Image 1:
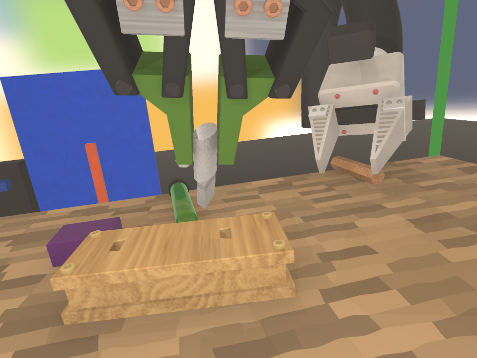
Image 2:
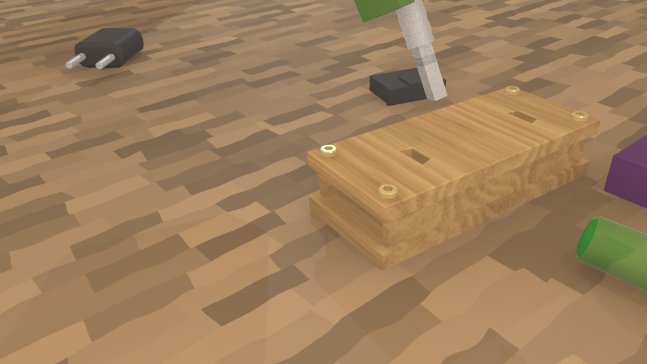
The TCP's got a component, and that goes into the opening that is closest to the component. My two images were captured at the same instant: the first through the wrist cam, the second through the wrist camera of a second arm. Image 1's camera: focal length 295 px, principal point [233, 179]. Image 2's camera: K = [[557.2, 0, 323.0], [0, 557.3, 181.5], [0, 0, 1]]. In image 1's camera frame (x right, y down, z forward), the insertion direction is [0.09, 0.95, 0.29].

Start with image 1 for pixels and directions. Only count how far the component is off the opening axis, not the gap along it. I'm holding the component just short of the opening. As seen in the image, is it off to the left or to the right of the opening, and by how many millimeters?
To the left, 8 mm
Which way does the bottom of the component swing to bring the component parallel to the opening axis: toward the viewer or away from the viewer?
toward
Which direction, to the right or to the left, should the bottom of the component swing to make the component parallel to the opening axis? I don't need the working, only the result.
right
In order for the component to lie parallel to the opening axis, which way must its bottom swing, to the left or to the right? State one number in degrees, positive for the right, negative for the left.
5
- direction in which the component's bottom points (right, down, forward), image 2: [0.34, 0.92, 0.21]
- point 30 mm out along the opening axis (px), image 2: [422, 71]
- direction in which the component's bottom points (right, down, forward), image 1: [-0.06, 0.75, 0.66]
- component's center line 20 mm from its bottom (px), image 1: [205, 168]
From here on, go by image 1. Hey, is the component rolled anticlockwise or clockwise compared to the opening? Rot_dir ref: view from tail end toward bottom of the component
clockwise
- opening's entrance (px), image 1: [225, 232]
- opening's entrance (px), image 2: [416, 154]
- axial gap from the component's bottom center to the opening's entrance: 19 mm
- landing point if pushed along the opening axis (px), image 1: [210, 234]
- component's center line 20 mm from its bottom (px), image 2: [419, 40]
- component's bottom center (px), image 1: [205, 200]
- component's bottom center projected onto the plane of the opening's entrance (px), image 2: [432, 148]
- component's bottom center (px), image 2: [437, 97]
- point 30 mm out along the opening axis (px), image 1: [219, 177]
